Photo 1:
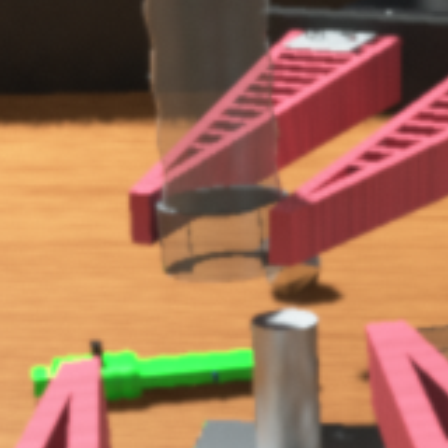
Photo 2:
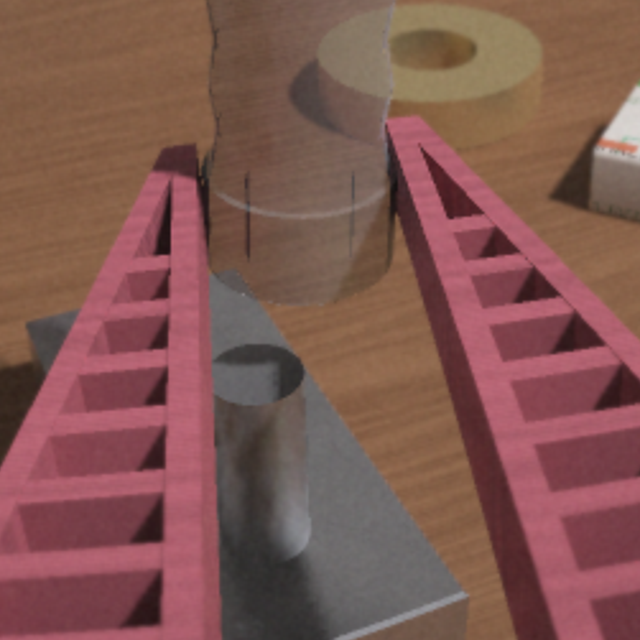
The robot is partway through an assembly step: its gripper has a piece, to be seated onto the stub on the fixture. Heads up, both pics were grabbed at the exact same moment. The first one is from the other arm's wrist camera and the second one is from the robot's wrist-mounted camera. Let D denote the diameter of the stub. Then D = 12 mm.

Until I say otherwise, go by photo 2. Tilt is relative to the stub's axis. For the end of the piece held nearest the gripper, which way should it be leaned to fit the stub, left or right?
left
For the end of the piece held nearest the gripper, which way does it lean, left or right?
right
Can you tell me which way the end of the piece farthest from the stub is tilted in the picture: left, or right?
Right
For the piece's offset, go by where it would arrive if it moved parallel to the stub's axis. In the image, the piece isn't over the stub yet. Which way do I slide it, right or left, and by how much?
Left, 6.1 mm
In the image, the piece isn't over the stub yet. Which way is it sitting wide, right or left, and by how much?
Right, 6.1 mm
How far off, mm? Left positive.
-6.1 mm
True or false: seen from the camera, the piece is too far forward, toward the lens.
False
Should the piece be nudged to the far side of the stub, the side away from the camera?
No
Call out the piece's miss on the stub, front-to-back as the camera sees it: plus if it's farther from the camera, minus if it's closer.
+8.8 mm
